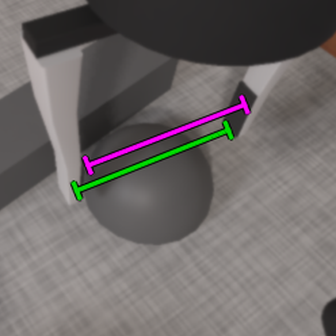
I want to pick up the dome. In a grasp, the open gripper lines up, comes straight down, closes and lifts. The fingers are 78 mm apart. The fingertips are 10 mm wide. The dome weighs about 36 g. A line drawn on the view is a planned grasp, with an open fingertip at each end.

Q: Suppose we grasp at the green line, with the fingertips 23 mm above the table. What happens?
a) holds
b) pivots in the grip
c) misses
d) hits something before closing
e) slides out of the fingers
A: e
